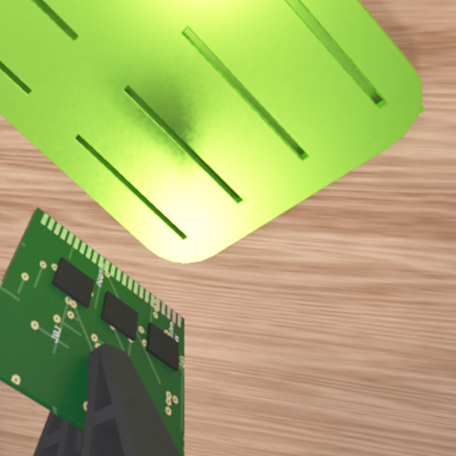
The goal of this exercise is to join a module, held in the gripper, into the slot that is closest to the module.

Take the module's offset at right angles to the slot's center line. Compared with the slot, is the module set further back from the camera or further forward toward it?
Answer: Further back

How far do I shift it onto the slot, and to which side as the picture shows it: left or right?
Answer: 1.0 mm to the left

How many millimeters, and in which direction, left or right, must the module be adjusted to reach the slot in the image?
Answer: 1.0 mm, left

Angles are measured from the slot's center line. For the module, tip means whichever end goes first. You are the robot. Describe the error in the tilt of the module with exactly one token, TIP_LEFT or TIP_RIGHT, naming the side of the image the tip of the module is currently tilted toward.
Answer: TIP_LEFT

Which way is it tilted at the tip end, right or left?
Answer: left

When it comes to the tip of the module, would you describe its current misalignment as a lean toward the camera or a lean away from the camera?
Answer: Toward
